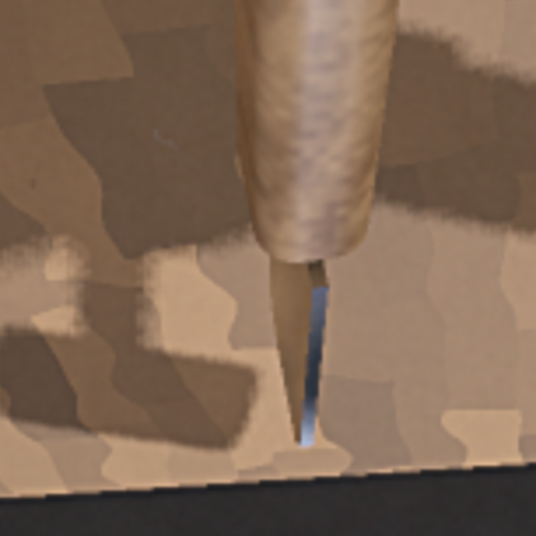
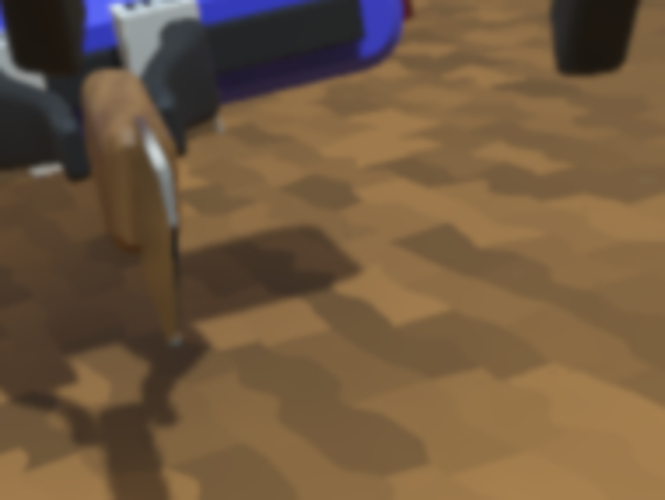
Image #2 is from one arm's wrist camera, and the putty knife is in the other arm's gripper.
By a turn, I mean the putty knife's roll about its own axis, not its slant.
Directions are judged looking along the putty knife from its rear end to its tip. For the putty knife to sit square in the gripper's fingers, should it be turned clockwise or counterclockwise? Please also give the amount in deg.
Clockwise, 10.3 degrees
